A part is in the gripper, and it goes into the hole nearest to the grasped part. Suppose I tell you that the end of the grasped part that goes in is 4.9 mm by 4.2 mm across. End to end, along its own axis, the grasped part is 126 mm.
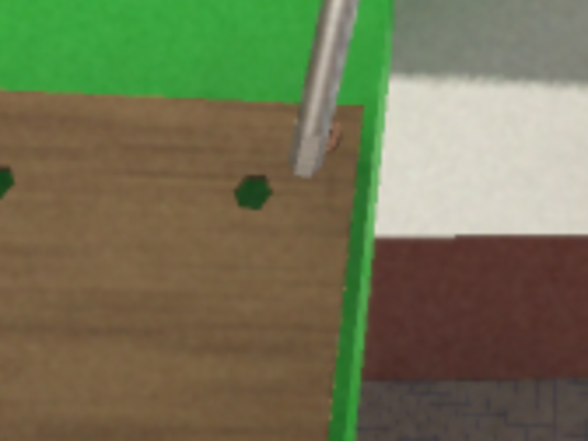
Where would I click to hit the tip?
(304, 164)
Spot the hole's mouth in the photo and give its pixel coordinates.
(252, 192)
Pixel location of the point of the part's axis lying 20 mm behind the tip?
(324, 74)
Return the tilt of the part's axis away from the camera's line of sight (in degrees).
35
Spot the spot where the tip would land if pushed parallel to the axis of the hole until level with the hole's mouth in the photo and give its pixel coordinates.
(306, 184)
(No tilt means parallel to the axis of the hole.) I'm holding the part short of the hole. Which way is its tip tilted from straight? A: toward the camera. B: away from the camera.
A
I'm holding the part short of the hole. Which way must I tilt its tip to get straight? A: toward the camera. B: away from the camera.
B
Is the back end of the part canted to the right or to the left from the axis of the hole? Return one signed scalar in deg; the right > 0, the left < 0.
10
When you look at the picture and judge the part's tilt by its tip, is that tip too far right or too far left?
The tip is too far left.
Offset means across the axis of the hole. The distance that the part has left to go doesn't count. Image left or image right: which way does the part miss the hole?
Image right
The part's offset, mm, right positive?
7.6 mm
